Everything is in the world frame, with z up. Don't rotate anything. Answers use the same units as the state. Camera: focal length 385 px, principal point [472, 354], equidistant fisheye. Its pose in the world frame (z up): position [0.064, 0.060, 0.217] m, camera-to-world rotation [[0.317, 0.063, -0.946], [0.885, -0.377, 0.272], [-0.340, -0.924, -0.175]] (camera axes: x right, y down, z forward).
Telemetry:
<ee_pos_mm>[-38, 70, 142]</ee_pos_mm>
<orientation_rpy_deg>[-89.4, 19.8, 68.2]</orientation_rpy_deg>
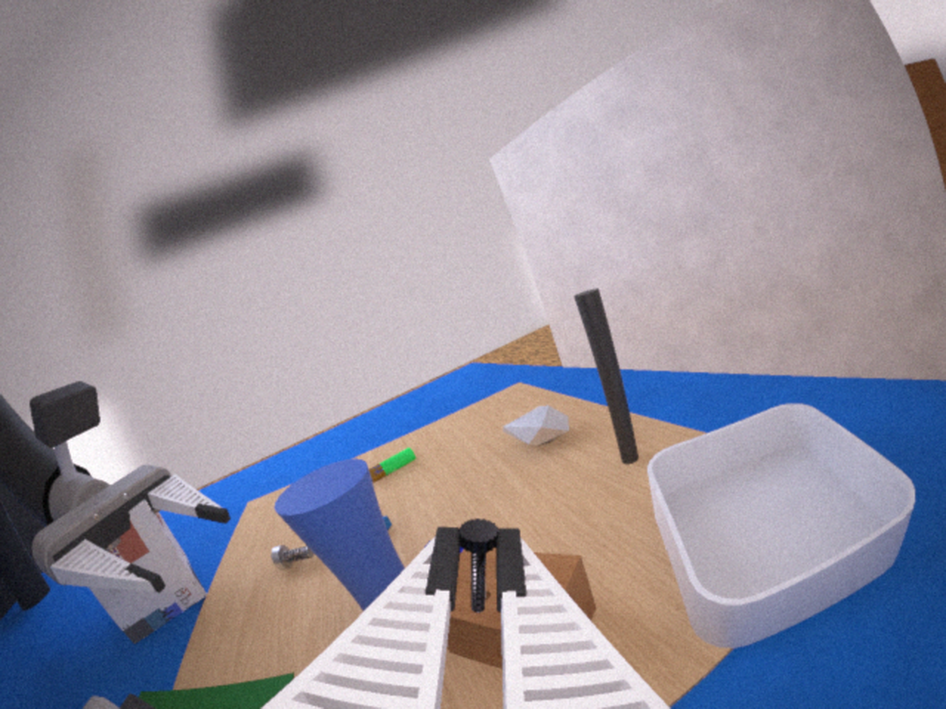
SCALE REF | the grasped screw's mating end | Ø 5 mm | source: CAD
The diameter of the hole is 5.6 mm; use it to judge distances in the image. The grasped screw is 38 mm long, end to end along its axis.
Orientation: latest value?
[-89.4, 19.8, 68.2]
